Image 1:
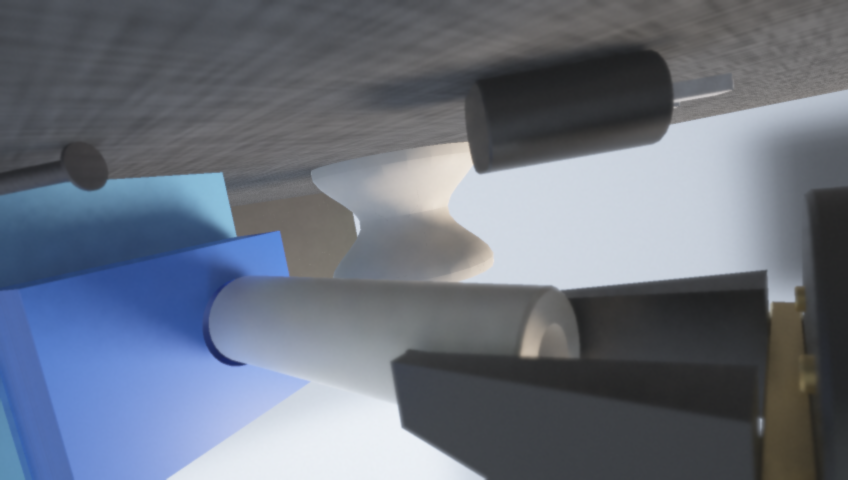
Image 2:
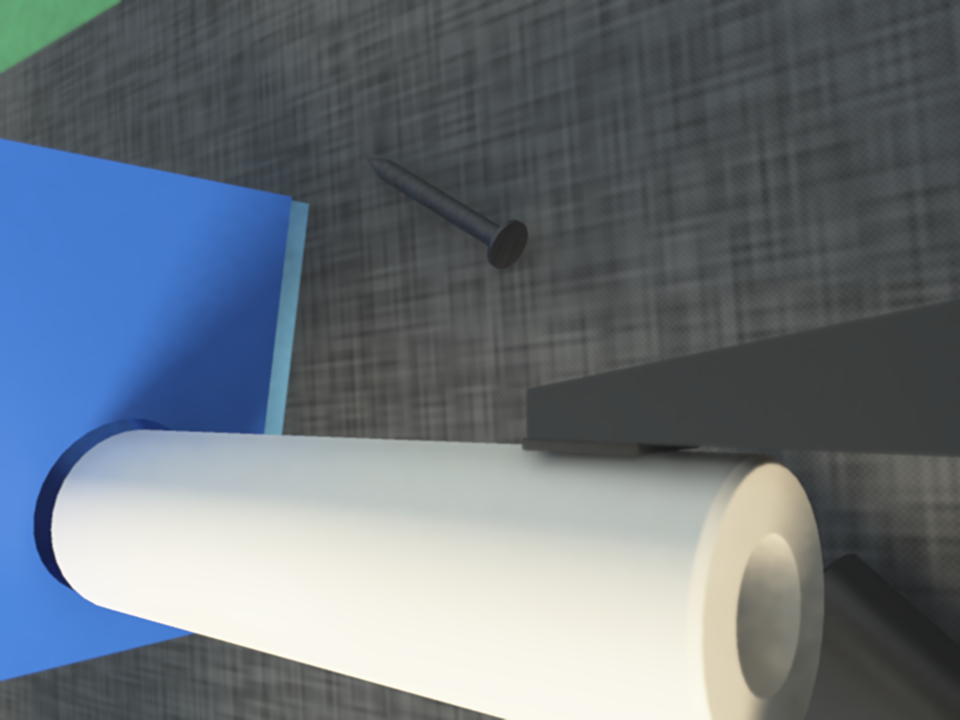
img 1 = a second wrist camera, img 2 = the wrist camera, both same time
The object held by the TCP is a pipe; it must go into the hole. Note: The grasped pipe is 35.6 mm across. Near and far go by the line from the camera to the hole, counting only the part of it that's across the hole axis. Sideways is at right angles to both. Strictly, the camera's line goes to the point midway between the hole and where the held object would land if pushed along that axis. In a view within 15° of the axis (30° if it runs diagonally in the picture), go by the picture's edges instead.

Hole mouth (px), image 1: (241, 321)
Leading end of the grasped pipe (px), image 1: (251, 317)
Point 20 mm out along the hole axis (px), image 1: (275, 321)
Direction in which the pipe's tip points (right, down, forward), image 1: [-0.77, 0.03, 0.64]
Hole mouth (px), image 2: (122, 506)
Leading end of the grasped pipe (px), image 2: (139, 518)
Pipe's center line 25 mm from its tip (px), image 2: (213, 530)
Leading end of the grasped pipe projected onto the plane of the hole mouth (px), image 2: (127, 512)
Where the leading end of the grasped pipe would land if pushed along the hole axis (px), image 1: (244, 318)
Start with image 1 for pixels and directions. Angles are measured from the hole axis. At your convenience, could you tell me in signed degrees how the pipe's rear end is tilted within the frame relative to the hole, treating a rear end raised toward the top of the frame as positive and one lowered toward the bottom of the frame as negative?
-4.8°
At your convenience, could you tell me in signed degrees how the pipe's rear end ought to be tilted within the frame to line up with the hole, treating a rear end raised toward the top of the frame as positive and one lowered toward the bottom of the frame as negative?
+4.8°
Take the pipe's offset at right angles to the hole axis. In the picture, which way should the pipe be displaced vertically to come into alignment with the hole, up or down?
Down
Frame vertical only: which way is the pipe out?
Toward the top
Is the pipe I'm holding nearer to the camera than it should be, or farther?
It's farther than it should be.
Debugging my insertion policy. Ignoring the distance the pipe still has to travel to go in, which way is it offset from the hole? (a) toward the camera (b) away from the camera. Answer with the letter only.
b
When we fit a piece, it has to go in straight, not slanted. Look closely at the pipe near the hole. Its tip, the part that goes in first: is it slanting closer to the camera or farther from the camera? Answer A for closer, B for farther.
B
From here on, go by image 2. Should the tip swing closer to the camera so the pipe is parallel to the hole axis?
Yes
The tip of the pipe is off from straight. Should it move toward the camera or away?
toward
